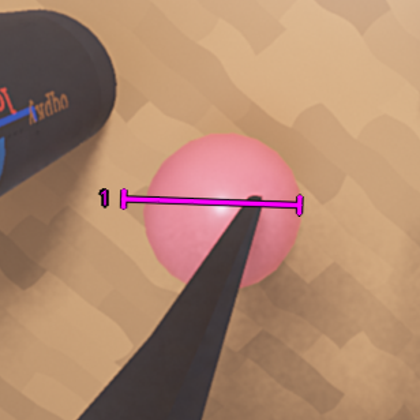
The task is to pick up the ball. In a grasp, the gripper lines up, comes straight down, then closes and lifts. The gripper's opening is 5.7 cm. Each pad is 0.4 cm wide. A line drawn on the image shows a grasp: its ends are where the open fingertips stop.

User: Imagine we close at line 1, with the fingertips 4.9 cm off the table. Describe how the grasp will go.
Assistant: It slips out of the fingers as they lift.
